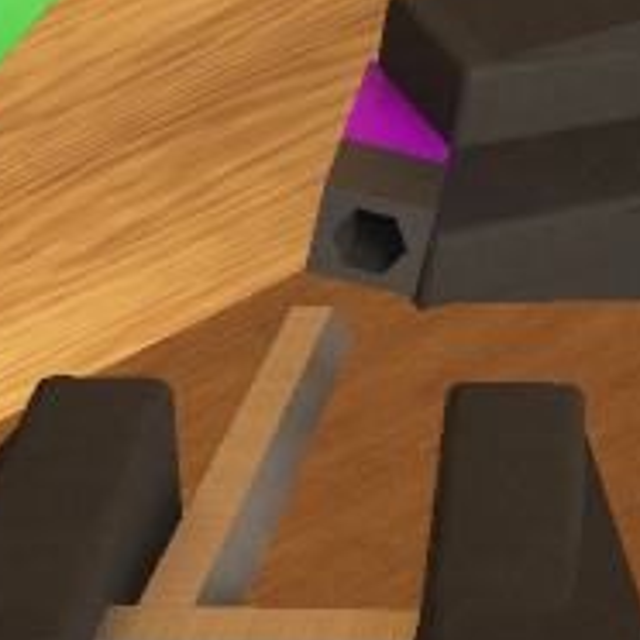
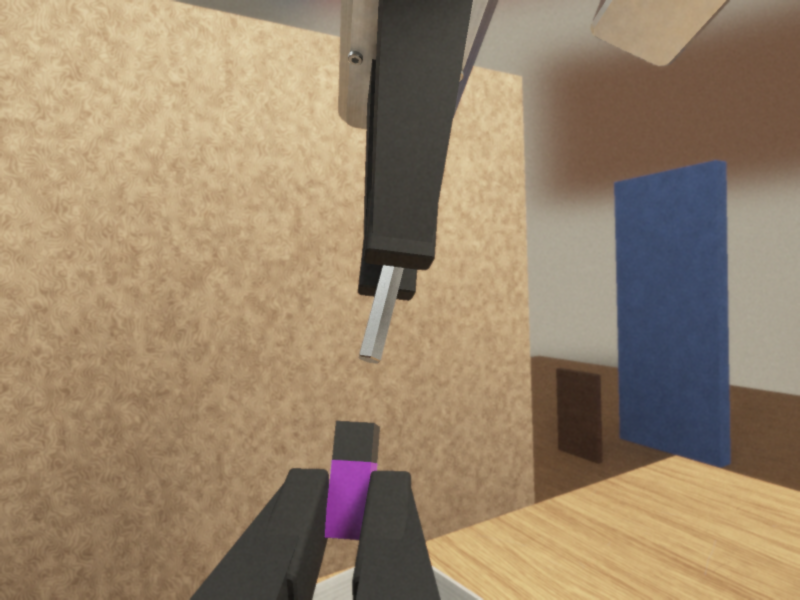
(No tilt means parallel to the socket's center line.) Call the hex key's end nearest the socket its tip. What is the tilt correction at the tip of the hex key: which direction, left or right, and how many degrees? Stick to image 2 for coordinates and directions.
Right, 9°
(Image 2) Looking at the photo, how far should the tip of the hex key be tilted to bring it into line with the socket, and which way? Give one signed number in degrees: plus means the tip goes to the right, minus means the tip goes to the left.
9°
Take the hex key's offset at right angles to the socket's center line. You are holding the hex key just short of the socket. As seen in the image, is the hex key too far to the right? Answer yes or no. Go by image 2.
Yes
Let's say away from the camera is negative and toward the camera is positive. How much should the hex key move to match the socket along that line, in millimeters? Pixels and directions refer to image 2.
+1.7 mm
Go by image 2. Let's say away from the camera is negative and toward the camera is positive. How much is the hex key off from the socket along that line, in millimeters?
-1.7 mm
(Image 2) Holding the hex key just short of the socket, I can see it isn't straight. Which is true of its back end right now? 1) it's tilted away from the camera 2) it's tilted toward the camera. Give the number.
1
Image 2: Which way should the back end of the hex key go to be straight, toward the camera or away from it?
Toward the camera, by 2°.
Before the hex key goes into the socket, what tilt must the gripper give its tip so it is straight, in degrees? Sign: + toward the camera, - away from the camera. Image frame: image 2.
-2°
